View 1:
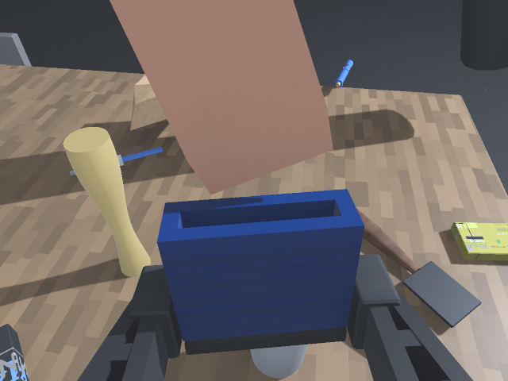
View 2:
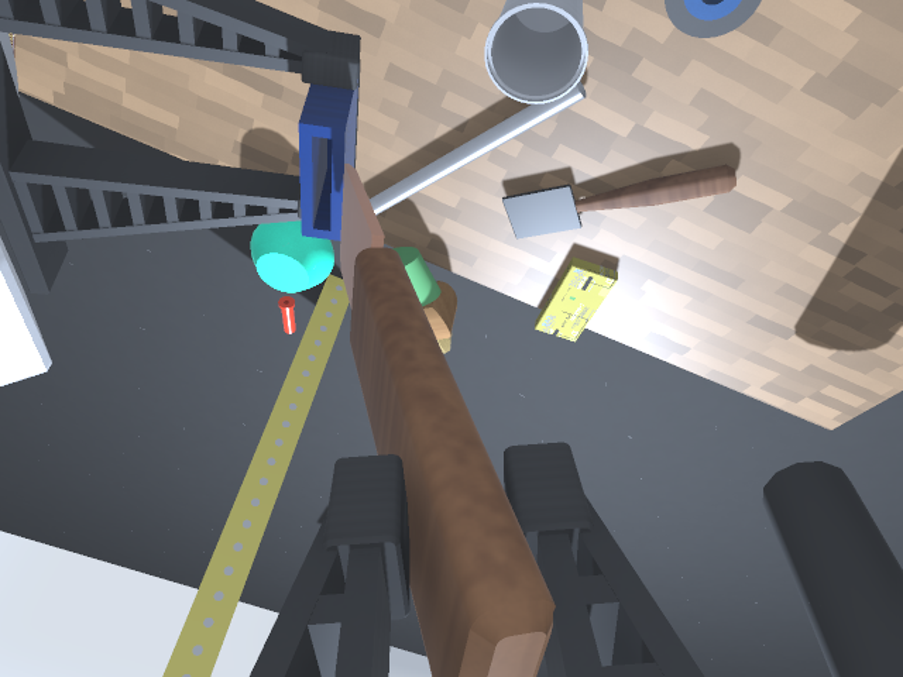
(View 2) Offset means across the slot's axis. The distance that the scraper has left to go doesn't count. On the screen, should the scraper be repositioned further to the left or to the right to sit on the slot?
It should be repositioned further to the left.
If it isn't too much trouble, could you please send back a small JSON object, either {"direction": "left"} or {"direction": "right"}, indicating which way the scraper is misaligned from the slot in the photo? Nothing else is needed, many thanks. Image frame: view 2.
{"direction": "right"}
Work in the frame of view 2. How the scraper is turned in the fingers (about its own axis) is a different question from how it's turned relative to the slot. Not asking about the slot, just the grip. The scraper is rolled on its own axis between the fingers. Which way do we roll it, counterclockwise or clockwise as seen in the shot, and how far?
Counterclockwise, 11.0°
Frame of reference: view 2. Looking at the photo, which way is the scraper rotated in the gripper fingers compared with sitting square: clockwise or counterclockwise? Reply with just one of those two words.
clockwise
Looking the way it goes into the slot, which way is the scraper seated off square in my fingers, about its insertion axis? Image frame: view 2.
Clockwise
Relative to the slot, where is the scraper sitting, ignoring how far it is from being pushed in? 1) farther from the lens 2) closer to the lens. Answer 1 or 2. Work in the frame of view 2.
1
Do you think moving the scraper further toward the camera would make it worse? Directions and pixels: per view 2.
No
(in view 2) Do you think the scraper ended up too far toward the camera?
No
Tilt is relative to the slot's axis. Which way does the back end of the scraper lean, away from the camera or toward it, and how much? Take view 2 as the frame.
Toward the camera, 20.3 degrees.
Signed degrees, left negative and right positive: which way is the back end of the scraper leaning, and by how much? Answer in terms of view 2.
+10.4°
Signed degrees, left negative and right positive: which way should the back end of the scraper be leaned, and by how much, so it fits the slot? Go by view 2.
-10.4°
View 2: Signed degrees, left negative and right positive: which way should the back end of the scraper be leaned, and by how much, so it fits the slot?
-10.4°
